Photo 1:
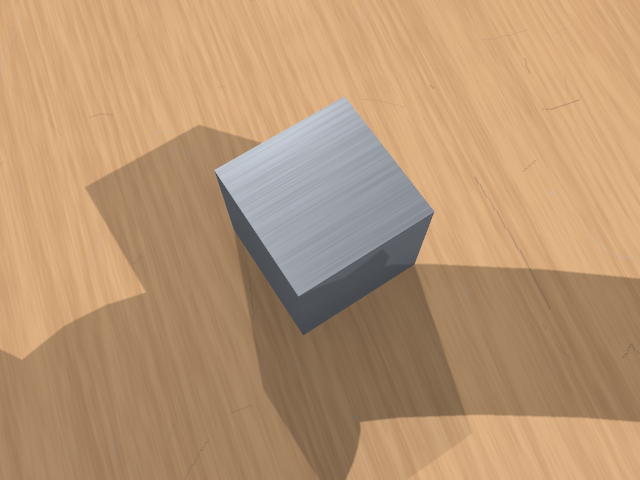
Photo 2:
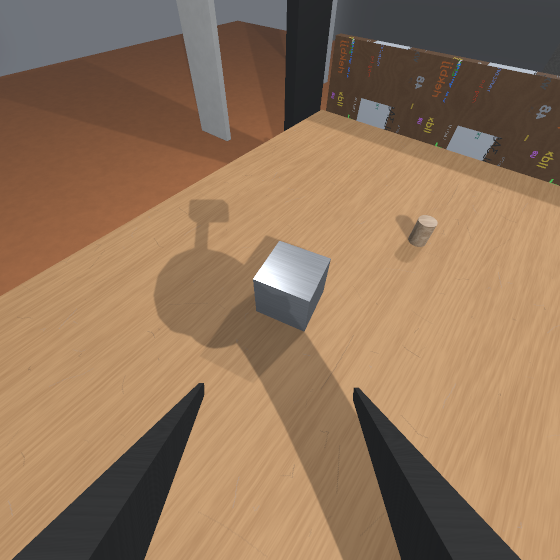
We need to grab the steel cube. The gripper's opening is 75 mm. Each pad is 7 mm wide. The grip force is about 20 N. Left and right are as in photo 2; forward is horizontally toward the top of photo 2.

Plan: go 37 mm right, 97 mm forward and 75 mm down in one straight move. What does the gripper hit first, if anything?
Nothing
